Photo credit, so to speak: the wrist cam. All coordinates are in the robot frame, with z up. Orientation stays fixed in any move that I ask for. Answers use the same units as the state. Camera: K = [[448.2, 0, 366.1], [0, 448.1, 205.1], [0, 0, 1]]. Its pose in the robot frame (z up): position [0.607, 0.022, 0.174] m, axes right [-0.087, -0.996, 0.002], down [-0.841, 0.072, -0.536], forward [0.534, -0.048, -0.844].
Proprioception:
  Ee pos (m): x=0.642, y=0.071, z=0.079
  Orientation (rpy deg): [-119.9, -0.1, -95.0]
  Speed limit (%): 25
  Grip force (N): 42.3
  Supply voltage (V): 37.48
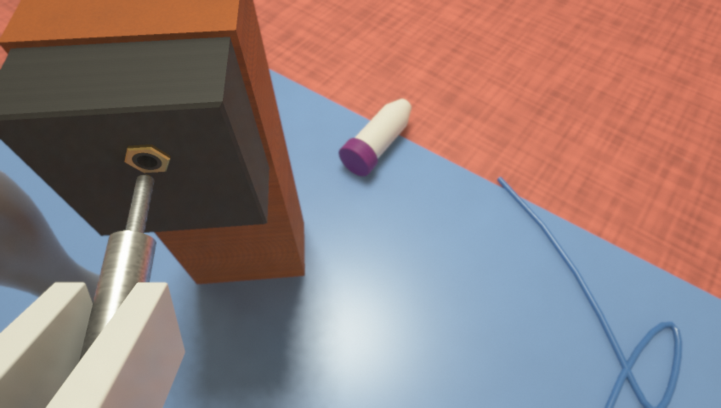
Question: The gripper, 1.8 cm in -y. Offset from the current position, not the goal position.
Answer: x=0.000, y=-0.018, z=0.000
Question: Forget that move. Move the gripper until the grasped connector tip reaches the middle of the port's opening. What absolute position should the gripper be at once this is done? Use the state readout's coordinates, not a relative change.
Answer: x=0.644, y=0.069, z=0.083
